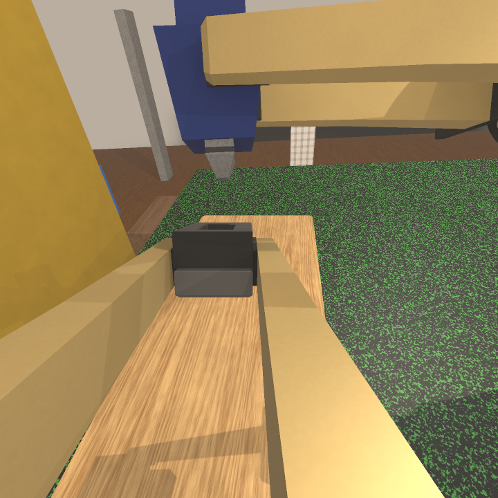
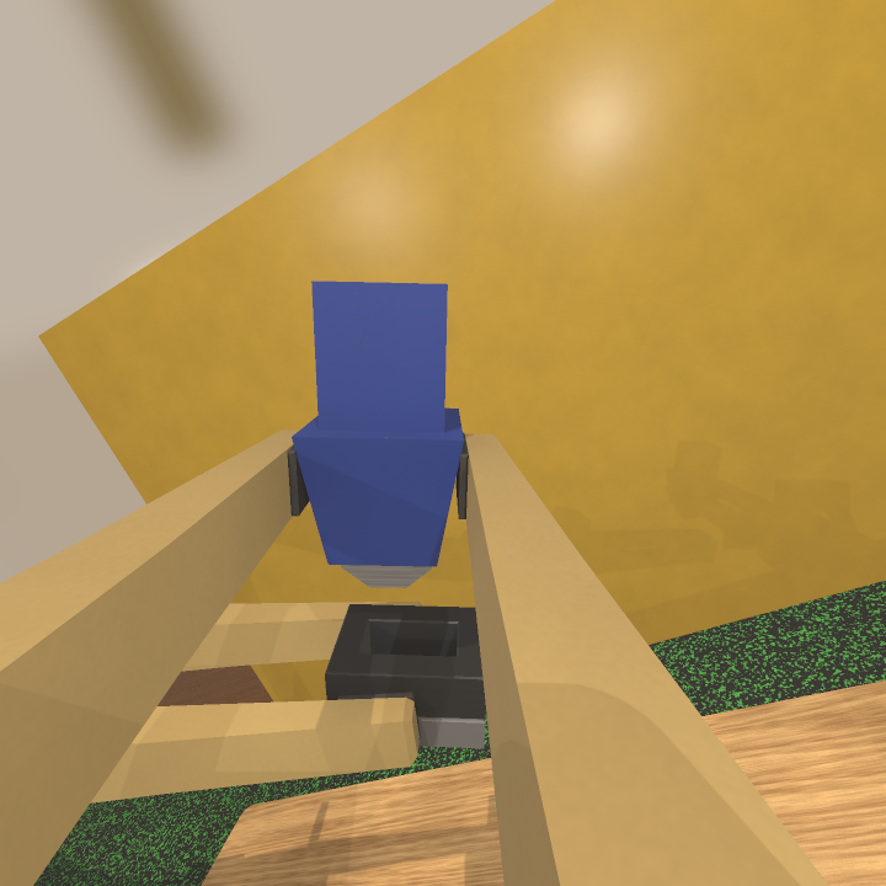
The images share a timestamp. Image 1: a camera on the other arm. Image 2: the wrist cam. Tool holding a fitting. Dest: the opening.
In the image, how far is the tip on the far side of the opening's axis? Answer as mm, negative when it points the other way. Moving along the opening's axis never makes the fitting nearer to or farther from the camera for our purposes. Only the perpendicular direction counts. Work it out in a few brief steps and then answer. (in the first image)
The first image: tip at (223, 178), opening at (218, 226)
The second image: tip at (388, 583), opening at (410, 636)
Let g be the gap along the axis, d the offset away from the first image's camera, and s the offset to the right in the first image
s ≈ 2.0 mm
In the first image it looks 18.0 mm out along the axis: 1.0 g + 0.09 d = 18.0
In the second image it looks -5.4 mm across the axis (right is positive): 1.0 d - 0.01 s = -5.4
Solving: g = 18.5 mm, d = -5.4 mm
Answer: -5.4

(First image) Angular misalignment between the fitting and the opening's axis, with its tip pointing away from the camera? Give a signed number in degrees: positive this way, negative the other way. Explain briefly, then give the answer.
Tip at (223, 178)
50 mm back along its center line: (214, 32)
If it were straight, that would be at (220, 31)
The difference has a component of 1.6 px further from the camera
At about 1.77 px/mm, that's 1.6 / 1.77 = 0.9 mm
Its rear end leans asin(0.9 / 50) = 1° that way, so its tip points nearer to the camera
Answer: -1

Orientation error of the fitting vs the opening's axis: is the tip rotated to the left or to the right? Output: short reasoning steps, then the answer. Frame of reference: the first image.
Tip at (223, 178)
50 mm back along its center line: (214, 32)
If it were straight, that would be at (220, 31)
The difference has a component of 6.8 px to the left
At about 2.87 px/mm, that's 6.8 / 2.87 = 2.4 mm
Its rear end leans asin(2.4 / 50) = 3° that way, so its tip points to the right
Answer: right

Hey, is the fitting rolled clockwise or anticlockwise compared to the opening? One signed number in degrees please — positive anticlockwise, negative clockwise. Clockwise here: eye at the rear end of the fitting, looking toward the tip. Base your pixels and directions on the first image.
+2
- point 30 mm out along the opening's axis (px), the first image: (217, 150)
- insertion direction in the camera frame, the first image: [0.00, 0.98, 0.18]
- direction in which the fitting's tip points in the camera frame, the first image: [0.05, 0.99, 0.16]
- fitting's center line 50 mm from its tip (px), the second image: (387, 388)
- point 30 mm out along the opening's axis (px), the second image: (409, 538)
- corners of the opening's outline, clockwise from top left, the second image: (369, 619), (457, 622), (456, 655), (360, 652)
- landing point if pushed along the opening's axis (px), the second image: (390, 642)
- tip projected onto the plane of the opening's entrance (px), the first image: (224, 227)

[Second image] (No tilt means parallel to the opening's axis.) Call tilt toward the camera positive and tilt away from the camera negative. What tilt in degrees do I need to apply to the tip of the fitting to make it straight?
-3°

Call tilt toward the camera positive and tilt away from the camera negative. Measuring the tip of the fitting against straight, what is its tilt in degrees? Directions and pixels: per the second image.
+3°
